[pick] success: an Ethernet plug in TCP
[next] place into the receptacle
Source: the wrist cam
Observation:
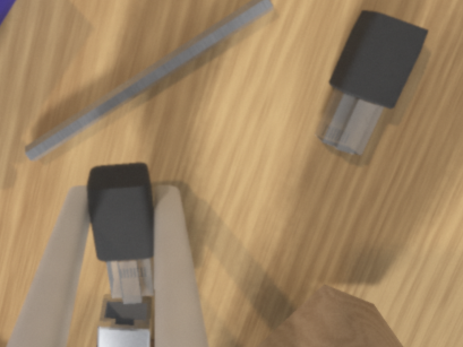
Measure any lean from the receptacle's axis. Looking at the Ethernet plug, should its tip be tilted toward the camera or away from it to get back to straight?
toward

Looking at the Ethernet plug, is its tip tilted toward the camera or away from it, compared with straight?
away

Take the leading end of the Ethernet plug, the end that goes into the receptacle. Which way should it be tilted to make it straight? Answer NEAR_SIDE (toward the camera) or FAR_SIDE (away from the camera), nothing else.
NEAR_SIDE

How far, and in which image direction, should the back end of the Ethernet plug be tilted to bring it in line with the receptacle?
7.7° to the right

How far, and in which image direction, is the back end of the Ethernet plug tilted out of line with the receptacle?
7.7° to the left

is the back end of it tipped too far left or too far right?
left

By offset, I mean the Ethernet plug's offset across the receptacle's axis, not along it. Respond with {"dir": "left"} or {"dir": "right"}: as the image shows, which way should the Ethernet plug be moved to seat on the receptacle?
{"dir": "left"}

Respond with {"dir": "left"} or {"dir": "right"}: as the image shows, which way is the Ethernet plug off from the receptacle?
{"dir": "right"}

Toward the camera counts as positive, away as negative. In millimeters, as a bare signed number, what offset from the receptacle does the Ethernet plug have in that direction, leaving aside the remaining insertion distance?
1.7

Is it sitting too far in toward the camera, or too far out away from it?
Too far in toward the camera
